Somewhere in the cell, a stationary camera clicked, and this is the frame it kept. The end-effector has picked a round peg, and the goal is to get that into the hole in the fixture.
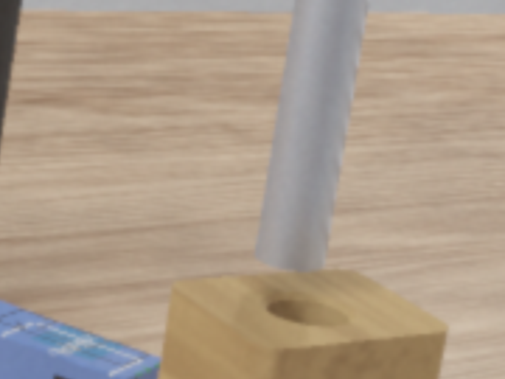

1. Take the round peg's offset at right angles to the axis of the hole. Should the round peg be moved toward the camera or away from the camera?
toward the camera

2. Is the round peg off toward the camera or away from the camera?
away from the camera

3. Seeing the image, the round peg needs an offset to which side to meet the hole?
The right

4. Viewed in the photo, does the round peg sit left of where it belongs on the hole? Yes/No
Yes

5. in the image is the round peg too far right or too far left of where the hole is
too far left
